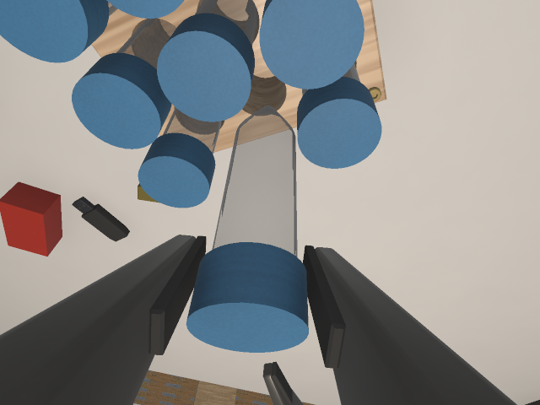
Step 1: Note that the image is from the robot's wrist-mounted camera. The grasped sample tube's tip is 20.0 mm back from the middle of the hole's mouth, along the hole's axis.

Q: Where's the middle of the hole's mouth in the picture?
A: (259, 92)
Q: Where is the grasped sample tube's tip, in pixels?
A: (268, 111)
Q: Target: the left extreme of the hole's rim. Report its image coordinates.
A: (232, 88)
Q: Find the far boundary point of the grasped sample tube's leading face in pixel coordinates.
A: (267, 117)
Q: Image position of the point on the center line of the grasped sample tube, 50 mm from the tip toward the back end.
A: (260, 198)
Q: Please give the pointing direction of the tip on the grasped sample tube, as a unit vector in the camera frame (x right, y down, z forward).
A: [0.04, -0.73, 0.68]
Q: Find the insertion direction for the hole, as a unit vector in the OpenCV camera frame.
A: [0.04, -0.73, 0.68]
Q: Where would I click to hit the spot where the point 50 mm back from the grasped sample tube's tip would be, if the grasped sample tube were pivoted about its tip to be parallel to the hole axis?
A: (260, 198)
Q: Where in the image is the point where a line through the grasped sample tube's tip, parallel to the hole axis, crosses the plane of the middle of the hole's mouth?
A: (270, 88)
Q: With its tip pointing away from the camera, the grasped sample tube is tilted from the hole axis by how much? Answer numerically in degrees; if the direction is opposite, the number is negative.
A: 0
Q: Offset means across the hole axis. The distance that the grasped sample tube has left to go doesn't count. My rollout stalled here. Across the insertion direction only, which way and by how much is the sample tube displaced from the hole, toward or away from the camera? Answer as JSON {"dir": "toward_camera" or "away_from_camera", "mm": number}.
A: {"dir": "toward_camera", "mm": 2.7}
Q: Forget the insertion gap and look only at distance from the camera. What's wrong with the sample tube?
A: Too close to the camera.
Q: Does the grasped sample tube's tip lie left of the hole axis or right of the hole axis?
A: Right
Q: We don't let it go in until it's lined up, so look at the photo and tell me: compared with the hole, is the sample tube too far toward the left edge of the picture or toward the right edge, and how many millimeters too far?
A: Toward the right edge, 4.7 mm
